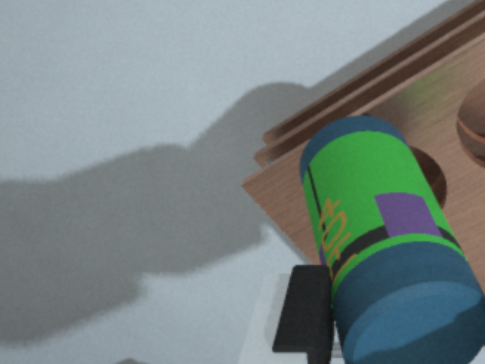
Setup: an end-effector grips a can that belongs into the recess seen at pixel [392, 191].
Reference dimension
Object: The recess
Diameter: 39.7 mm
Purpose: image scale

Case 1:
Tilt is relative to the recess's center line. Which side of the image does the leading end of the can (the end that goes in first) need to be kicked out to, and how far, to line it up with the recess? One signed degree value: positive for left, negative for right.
-16°
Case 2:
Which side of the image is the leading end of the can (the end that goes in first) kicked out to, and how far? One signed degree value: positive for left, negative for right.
16°
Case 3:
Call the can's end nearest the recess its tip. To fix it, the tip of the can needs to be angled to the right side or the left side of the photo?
It needs to be angled to the right side.
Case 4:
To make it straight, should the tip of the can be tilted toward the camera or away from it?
The tip should be tilted 3° away from the camera.
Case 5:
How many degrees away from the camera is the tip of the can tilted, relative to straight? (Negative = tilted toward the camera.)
-3°
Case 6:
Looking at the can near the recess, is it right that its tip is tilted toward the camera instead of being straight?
Yes
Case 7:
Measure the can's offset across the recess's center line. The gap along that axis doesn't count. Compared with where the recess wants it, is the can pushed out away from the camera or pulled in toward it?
Pulled in
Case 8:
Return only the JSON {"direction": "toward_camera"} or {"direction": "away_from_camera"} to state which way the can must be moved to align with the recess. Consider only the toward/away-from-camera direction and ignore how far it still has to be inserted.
{"direction": "away_from_camera"}
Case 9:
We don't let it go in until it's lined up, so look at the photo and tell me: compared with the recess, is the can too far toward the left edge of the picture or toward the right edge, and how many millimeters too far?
Toward the left edge, 14.0 mm
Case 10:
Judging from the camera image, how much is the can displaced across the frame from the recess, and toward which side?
14.0 mm toward the left
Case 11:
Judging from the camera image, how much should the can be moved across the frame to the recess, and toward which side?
14.0 mm toward the right
